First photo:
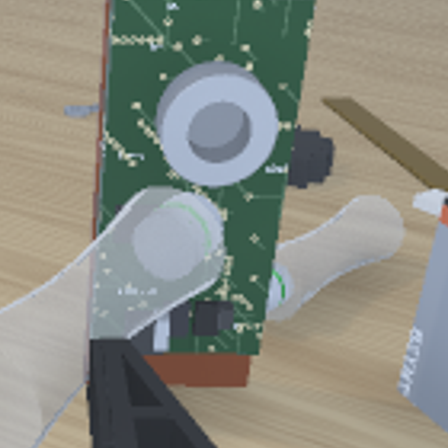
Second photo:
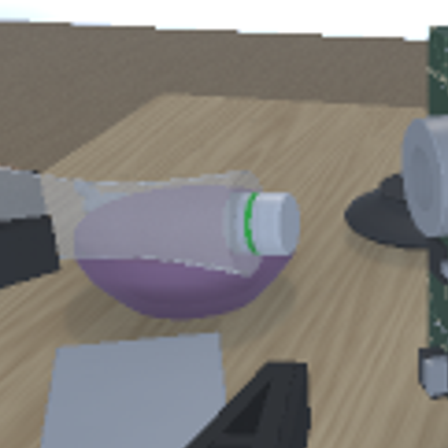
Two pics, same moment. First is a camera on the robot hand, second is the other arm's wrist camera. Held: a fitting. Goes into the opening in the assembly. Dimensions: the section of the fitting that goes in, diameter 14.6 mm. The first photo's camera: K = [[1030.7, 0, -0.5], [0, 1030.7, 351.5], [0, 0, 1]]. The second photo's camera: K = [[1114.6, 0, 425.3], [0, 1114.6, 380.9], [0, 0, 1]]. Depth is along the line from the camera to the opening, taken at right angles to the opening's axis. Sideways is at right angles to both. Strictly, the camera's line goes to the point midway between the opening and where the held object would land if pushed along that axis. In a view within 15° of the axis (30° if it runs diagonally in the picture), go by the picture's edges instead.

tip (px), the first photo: (193, 223)
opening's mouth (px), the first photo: (219, 132)
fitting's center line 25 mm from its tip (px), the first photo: (136, 270)
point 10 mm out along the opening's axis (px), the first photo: (226, 147)
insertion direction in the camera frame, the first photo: [0.02, -0.51, 0.86]
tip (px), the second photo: (289, 224)
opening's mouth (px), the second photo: (421, 179)
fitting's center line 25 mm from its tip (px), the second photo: (191, 221)
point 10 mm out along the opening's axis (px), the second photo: (380, 184)
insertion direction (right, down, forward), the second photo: [0.93, -0.18, 0.32]
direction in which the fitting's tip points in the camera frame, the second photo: [0.97, 0.06, -0.23]
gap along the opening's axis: 29.5 mm
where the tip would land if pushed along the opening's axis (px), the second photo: (407, 207)
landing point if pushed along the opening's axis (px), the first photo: (175, 173)
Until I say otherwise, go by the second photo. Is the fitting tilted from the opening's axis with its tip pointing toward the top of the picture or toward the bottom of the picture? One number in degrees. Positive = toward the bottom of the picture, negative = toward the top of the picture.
9
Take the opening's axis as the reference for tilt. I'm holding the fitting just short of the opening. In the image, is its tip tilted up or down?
Down
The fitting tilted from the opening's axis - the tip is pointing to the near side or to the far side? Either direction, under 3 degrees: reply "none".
near side
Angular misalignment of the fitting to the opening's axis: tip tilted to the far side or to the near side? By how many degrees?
34 degrees to the near side
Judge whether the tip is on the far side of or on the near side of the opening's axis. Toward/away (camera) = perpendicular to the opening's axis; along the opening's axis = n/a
far side
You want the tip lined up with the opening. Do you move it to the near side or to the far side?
near side
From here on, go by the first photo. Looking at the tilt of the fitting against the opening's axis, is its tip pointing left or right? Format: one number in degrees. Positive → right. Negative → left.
32
